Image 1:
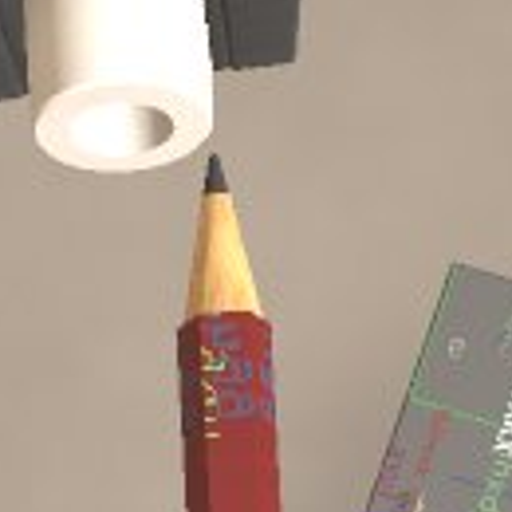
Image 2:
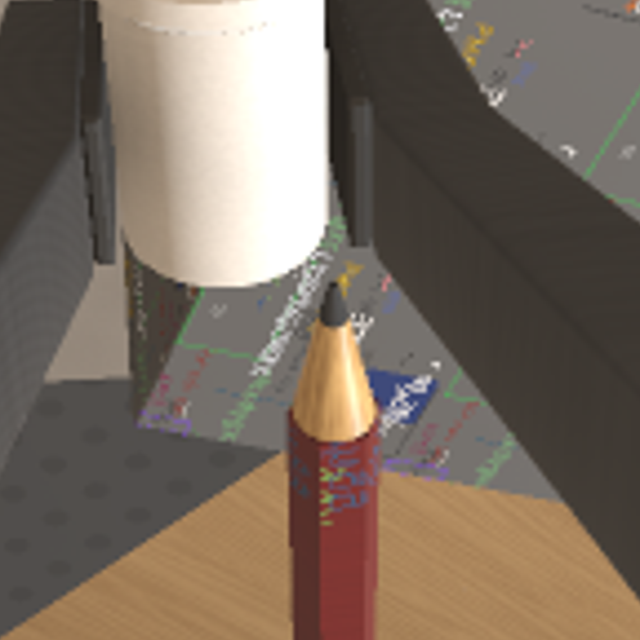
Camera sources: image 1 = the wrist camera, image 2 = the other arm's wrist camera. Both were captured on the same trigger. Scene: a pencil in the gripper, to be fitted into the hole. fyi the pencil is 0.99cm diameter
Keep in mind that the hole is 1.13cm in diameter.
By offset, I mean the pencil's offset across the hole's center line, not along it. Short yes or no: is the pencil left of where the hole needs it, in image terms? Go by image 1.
No
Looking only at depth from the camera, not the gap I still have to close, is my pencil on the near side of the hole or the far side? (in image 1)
It's on the near side.
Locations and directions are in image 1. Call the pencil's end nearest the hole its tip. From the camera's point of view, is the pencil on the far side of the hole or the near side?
The near side
